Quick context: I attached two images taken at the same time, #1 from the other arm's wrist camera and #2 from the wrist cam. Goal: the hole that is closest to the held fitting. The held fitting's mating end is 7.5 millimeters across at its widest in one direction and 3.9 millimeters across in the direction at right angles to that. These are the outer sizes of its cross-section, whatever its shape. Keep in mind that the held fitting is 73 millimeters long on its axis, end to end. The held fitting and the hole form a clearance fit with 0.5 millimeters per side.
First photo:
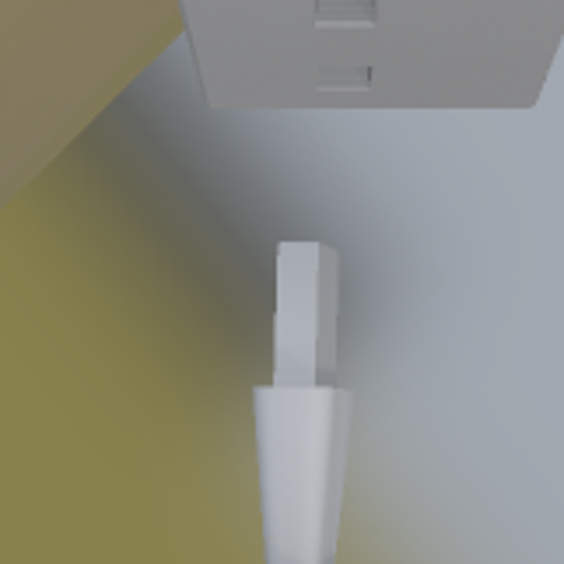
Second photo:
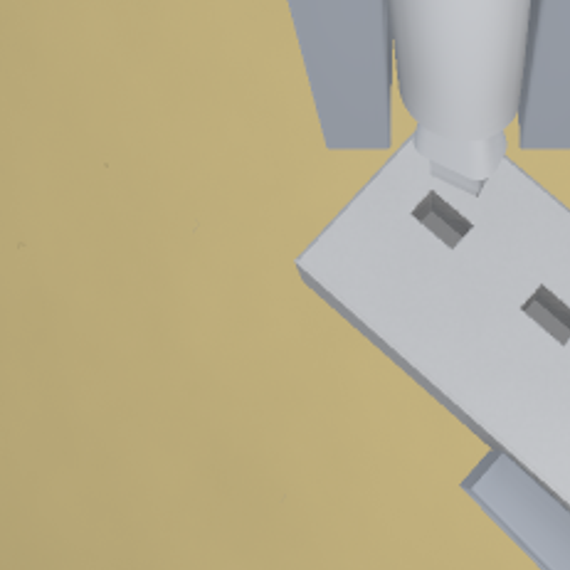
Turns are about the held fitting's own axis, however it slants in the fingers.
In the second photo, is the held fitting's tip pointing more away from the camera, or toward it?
Away
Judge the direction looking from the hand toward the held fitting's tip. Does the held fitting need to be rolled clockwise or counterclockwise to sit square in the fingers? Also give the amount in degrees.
Counterclockwise, 27°
